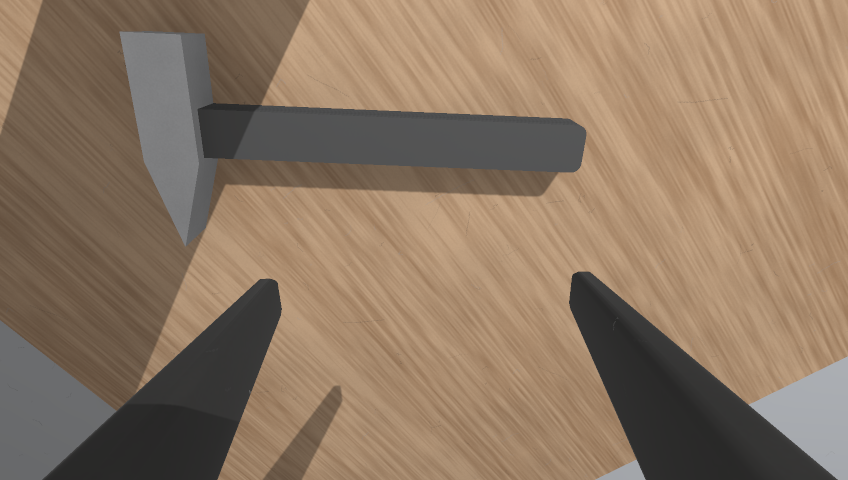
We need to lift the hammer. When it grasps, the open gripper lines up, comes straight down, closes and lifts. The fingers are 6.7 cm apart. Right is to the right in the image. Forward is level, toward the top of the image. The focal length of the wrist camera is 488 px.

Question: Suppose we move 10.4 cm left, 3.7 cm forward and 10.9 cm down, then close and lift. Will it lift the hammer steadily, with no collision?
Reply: Yes

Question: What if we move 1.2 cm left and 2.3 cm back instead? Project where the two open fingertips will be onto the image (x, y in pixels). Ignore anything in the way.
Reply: (243, 377) and (512, 370)

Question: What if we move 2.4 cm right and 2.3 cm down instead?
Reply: (389, 253) and (633, 247)

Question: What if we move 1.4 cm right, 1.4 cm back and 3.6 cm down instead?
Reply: (361, 276) and (577, 271)

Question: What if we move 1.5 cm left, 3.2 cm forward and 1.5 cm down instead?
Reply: (215, 144) and (503, 137)
